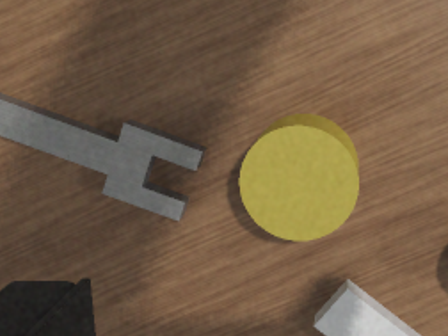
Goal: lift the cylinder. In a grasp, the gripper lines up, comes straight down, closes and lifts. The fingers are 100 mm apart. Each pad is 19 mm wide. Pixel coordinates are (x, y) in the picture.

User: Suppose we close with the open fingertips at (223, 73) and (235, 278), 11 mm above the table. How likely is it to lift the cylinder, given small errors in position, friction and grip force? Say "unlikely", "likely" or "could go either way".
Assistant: unlikely
